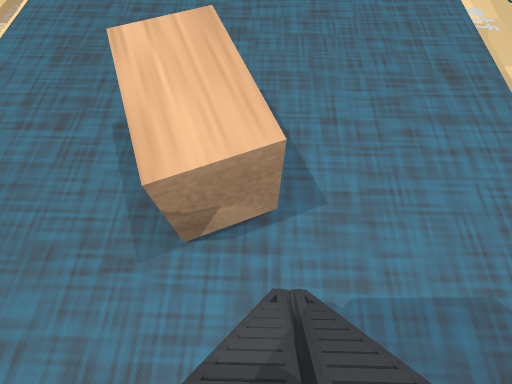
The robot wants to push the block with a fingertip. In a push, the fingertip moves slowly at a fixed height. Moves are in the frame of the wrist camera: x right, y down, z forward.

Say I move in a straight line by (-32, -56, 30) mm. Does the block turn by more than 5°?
No

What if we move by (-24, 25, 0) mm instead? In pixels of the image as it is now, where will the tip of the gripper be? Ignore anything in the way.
(220, 372)

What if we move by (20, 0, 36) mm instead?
(321, 272)
